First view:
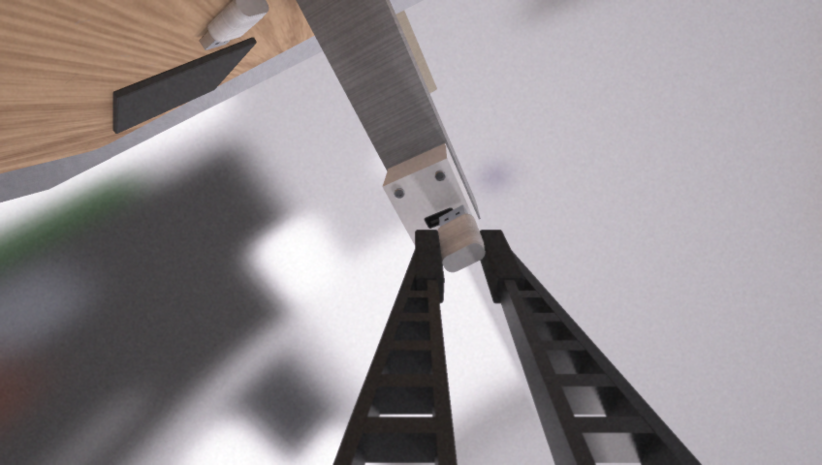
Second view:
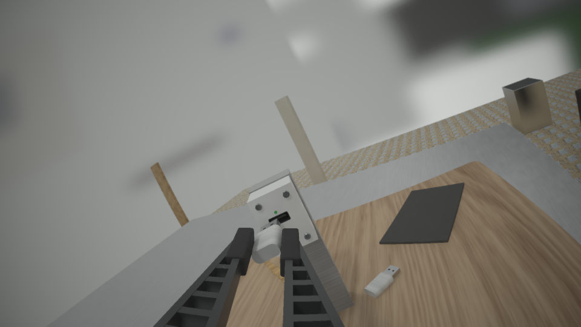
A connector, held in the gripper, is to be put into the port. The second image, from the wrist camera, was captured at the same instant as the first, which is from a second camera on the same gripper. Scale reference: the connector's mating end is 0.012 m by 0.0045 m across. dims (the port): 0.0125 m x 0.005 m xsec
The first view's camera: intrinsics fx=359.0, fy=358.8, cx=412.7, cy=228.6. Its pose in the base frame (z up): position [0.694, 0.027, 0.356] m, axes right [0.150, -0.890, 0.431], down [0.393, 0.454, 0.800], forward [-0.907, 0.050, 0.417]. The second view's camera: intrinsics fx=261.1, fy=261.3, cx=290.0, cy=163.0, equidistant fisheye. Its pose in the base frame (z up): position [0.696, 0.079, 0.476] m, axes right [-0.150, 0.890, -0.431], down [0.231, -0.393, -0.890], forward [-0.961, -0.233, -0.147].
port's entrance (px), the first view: (440, 218)
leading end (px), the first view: (453, 215)
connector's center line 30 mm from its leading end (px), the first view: (461, 250)
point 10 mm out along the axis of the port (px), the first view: (440, 229)
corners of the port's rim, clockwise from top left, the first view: (424, 218), (451, 208), (455, 217), (429, 227)
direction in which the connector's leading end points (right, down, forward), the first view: [0.00, -0.45, 0.89]
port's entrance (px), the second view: (279, 219)
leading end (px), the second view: (270, 225)
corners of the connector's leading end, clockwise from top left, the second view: (260, 227), (277, 218), (280, 223), (264, 232)
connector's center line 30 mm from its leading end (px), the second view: (266, 248)
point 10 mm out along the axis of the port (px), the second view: (279, 225)
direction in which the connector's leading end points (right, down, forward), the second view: [0.00, -0.18, 0.98]
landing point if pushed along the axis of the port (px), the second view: (270, 224)
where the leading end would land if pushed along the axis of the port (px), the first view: (452, 212)
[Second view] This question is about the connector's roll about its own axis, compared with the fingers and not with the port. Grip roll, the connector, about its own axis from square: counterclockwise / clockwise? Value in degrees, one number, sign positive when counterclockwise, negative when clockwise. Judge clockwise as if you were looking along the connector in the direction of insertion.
31
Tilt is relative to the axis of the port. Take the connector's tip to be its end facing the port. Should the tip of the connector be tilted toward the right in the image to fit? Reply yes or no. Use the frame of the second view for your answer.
no
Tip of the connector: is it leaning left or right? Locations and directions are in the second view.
Right.
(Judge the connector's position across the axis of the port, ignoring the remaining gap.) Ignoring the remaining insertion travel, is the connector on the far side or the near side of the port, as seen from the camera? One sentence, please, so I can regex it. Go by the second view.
It is on the far side.
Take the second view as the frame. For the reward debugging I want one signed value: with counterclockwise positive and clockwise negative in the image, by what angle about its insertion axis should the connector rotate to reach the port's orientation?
-6°
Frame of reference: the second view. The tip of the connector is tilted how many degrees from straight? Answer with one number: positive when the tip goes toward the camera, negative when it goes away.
+2°
